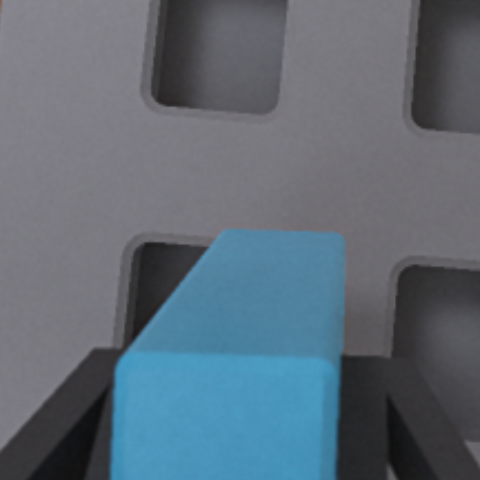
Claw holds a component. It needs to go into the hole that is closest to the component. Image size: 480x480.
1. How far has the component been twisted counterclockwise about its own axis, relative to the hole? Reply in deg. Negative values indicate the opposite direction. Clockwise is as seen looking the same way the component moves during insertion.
+3.2
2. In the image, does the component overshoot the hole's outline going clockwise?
No.
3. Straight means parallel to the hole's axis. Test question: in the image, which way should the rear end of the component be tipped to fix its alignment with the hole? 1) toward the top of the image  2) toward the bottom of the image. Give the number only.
1
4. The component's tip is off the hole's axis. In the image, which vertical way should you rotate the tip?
Down
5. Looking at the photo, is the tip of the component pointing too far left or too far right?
It's pointing too far right.
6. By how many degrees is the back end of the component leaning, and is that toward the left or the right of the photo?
3.0°, toward the left.
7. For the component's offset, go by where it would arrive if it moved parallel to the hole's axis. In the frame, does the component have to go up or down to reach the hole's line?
It has to go down in the frame.
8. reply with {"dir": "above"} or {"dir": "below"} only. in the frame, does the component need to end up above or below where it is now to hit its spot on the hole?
{"dir": "below"}
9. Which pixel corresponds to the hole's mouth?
(190, 331)
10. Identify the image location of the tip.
(279, 314)
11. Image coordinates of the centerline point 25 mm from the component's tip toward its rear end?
(261, 371)
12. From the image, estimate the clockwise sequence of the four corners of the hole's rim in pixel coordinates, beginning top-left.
(133, 240), (264, 251), (248, 424), (114, 413)
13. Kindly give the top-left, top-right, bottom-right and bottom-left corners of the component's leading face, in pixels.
(226, 235), (338, 239), (333, 393), (220, 389)
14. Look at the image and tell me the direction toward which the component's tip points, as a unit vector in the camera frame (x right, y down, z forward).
[0.01, 0.08, 1.00]
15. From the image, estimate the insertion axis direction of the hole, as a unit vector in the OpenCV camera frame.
[-0.04, 0.16, 0.99]
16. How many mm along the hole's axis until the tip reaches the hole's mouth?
Unclear from nearly end-on: probably 4 to 20 mm. A look from the side would help.
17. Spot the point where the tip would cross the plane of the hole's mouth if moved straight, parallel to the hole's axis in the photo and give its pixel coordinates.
(279, 304)
